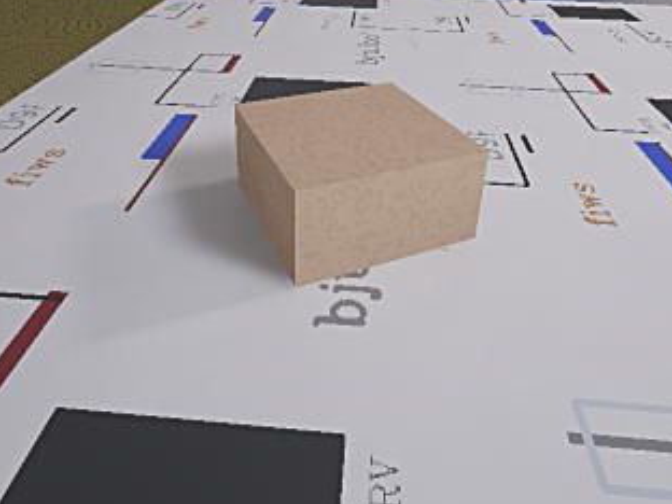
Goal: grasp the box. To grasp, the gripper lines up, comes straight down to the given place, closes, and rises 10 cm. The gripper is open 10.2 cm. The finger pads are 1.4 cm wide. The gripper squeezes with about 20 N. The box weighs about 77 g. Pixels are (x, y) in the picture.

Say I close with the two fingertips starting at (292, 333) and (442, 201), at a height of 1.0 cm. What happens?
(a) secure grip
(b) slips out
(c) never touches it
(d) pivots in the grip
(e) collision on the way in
e
